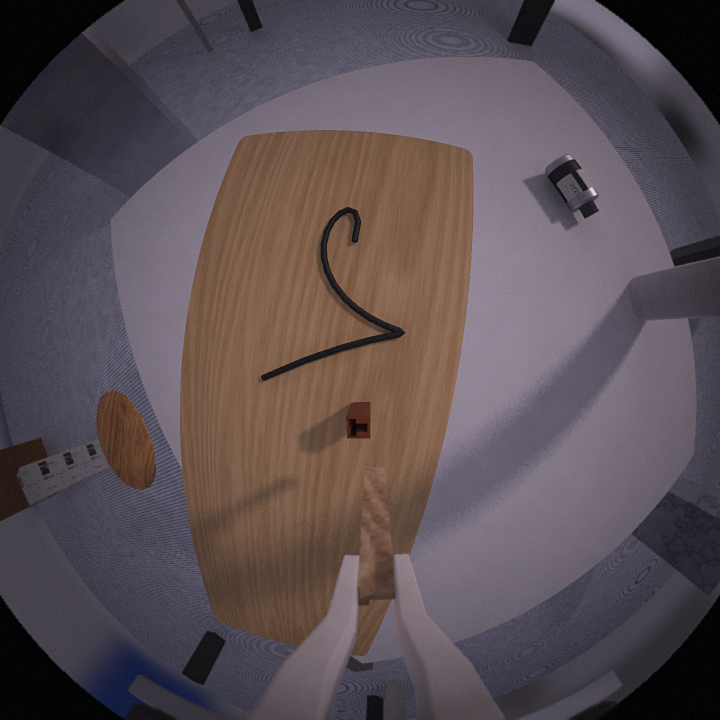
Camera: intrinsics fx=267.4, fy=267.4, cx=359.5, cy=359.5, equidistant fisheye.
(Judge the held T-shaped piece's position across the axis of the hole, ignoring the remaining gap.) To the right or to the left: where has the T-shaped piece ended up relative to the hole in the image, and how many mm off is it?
To the right, 11.3 mm
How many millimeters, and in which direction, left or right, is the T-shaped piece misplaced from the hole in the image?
11.3 mm, right
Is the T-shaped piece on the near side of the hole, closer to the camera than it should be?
No
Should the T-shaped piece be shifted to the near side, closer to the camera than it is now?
Yes
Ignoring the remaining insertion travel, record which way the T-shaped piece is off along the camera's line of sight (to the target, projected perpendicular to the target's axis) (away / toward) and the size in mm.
Away, 15.9 mm
